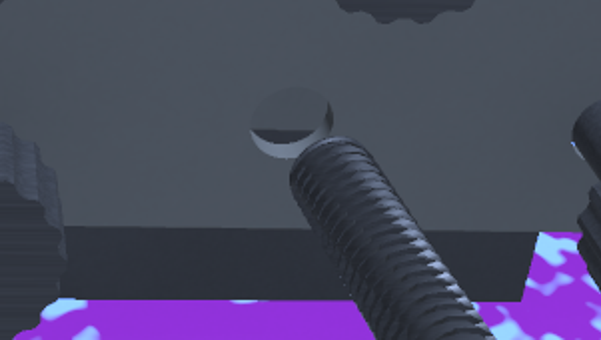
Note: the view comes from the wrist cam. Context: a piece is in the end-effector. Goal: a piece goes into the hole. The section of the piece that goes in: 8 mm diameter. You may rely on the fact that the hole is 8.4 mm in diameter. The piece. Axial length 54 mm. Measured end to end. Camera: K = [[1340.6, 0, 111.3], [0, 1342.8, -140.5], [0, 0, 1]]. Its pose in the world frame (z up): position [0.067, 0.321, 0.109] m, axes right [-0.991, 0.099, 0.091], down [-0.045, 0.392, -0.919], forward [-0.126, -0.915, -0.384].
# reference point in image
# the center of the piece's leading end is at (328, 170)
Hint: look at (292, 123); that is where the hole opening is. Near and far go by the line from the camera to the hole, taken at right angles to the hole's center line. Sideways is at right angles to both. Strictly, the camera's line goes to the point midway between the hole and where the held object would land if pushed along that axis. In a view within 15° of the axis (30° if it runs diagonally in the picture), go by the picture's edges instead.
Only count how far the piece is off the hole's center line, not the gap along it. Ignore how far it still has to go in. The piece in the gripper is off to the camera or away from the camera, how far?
To the camera, 2.6 mm.

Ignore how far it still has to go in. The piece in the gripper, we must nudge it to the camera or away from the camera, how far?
Away from the camera, 2.6 mm.

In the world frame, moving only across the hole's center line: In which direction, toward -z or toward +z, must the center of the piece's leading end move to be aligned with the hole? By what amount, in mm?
-z, 3.0 mm

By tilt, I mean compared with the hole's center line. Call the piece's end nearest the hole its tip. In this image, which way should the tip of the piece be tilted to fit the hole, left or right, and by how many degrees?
Right, 7 degrees

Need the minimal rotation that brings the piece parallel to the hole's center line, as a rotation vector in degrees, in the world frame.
[0, 0, -8]

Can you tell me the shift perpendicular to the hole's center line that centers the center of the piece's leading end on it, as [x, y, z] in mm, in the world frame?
[0.3, 0.0, -3.0]

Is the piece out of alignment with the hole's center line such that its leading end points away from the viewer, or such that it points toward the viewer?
toward

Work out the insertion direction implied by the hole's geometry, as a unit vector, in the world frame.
[0.00, -1.00, 0.00]
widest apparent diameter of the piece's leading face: 85 px
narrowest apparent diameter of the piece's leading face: 65 px
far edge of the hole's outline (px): (304, 155)
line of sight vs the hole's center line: 37°
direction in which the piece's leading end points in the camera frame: [-0.23, -0.39, 0.89]

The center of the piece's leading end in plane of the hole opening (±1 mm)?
no
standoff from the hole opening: 11.8 mm
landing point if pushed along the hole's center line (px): (299, 97)
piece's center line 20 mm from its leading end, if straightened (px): (393, 329)
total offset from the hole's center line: 3.0 mm
